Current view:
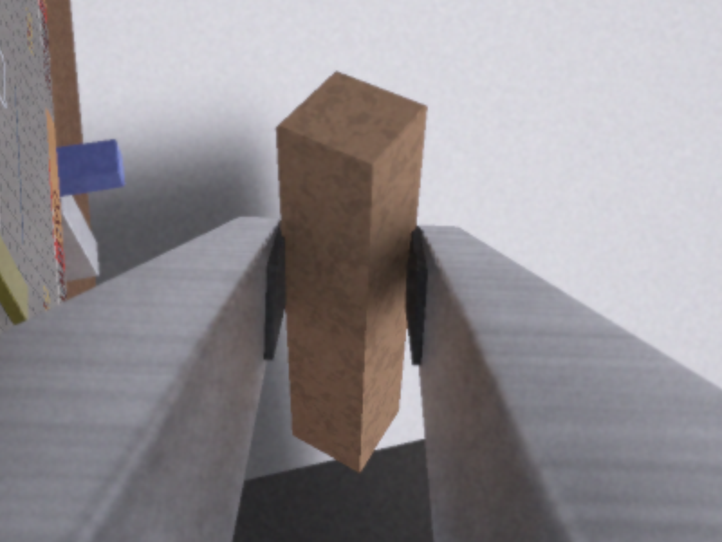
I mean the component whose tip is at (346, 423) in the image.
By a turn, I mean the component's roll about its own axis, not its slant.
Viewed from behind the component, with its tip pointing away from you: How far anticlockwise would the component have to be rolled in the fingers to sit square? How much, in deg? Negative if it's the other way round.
29

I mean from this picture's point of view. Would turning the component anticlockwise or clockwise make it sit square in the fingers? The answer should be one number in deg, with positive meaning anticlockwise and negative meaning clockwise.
29

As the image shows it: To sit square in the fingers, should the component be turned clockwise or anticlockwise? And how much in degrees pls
29° anticlockwise

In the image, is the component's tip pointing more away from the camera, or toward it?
away

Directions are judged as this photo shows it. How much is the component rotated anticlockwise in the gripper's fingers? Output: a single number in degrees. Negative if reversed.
-29
